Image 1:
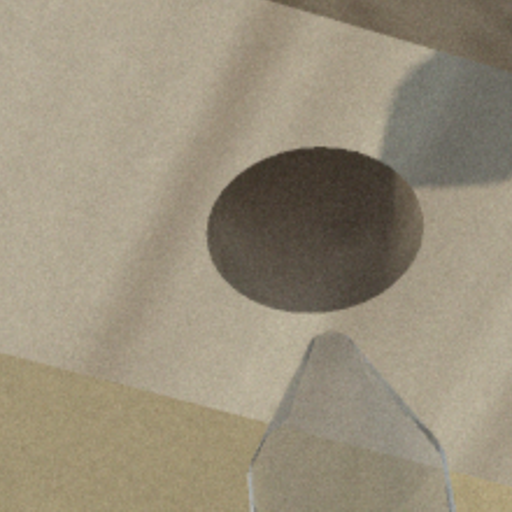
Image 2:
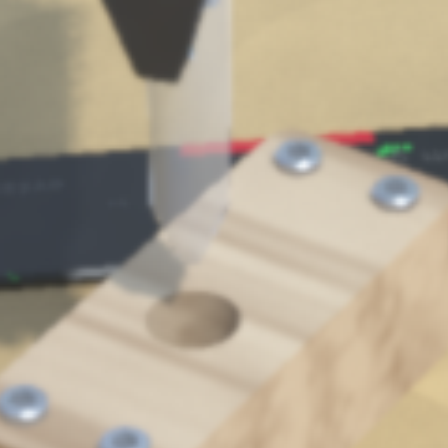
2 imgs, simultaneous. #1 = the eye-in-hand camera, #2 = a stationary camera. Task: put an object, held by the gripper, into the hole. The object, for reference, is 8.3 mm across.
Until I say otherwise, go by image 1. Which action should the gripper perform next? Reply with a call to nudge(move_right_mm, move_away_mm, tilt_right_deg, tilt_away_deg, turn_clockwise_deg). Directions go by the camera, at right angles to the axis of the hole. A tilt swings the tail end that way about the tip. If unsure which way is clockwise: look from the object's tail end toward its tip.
nudge(0.0, 0.1, 0, 0, 0)
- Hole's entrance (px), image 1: (314, 232)
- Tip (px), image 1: (330, 349)
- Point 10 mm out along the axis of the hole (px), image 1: (335, 386)
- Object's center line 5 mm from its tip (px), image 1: (342, 433)
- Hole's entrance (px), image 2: (193, 319)
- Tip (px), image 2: (190, 259)
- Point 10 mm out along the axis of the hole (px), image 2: (191, 243)
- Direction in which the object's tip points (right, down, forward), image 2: [-0.03, 0.82, 0.57]
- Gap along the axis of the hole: 7.9 mm
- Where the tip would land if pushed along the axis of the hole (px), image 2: (192, 319)
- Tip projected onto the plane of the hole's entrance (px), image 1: (315, 230)
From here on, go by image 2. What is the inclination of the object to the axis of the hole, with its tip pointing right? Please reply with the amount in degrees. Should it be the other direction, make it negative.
0
